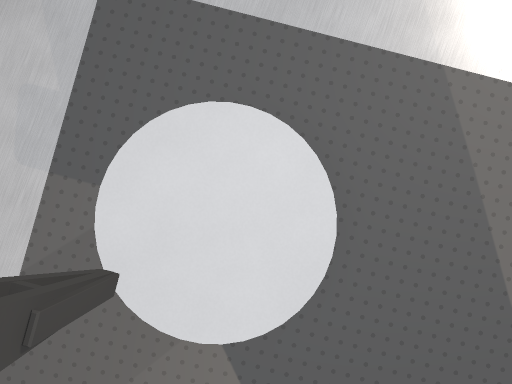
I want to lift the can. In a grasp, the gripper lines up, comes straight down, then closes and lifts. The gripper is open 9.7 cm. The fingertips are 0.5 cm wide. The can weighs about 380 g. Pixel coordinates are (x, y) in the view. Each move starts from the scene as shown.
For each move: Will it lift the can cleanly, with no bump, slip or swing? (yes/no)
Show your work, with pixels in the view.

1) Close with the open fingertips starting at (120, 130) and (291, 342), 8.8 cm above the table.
Way in: clear.
The fingers overlap it by 2.2 cm from their tips.
Width at the pads: 7.2 cm
Once gripped, the pads press on it about 10° from head-on.
Weight: about 380 g
Center of mass: (227, 217), 0.8 cm horizontally from the middle of where it's gripped
The pads can hold that.
Answer: yes

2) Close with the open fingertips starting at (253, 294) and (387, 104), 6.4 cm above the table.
Way in: a finger hits the can at (257, 332).
Answer: no

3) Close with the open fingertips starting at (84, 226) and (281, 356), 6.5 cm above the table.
Way in: clear.
The fingers overlap it by 4.5 cm from their tips.
They meet a corner or a slope.
That's too steep for friction to hold.
Answer: no

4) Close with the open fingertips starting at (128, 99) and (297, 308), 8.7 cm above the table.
Way in: clear.
The fingers overlap it by 2.3 cm from their tips.
Width at the pads: 7.3 cm
Once gripped, the pads press on it head-on.
Weight: about 380 g
Center of mass: (227, 217), 0.1 cm horizontally from the middle of where it's gripped
The pads can hold that.
Answer: yes

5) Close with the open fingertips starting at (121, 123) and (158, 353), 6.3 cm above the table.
Way in: clear.
The fingers overlap it by 4.7 cm from their tips.
They meet a corner or a slope.
That's too steep for friction to hold.
Answer: no

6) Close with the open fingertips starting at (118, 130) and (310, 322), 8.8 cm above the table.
Way in: clear.
The fingers overlap it by 2.2 cm from their tips.
Width at the pads: 7.3 cm
Once gripped, the pads press on it head-on.
Weight: about 380 g
Center of mass: (227, 217), 0.5 cm horizontally from the middle of where it's gripped
The pads can hold that.
Answer: yes
